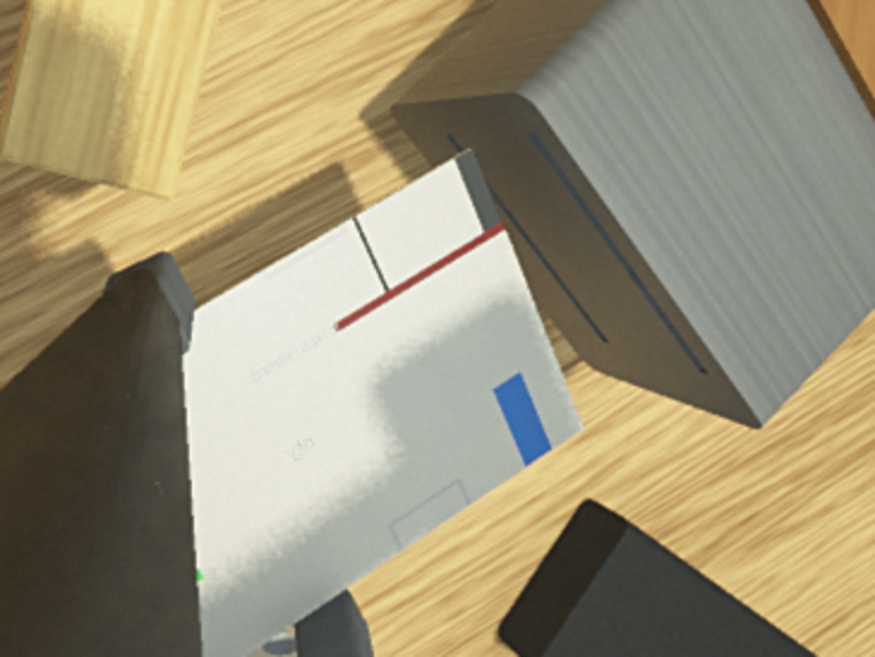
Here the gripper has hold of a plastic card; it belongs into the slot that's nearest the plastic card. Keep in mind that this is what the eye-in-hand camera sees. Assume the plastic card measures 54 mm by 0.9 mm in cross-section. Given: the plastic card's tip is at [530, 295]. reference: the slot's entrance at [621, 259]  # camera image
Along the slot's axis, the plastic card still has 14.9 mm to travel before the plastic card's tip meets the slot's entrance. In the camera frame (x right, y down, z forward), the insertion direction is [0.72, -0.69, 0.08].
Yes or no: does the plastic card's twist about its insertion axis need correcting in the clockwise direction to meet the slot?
No

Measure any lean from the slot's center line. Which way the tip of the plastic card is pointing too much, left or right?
It points too much to the right.

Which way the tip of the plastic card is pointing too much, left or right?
It points too much to the right.

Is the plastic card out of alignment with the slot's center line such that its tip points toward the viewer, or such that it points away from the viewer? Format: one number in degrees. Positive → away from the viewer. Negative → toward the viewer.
9

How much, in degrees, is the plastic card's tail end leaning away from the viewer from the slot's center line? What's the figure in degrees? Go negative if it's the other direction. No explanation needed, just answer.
-9

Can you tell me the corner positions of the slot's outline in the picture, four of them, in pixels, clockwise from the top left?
[526, 132], [534, 132], [708, 374], [698, 371]

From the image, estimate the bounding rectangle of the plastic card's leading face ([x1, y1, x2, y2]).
[473, 155, 581, 421]

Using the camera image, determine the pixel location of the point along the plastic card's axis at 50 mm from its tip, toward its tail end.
[275, 456]

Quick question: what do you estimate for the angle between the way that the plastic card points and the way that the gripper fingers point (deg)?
71°

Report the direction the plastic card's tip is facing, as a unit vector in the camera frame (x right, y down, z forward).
[0.85, -0.50, 0.18]

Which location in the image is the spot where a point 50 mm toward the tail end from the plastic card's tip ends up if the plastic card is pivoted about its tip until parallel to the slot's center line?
[315, 511]

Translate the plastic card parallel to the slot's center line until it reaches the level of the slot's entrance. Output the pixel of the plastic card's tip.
[592, 233]

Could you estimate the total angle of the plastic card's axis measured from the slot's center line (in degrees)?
15°
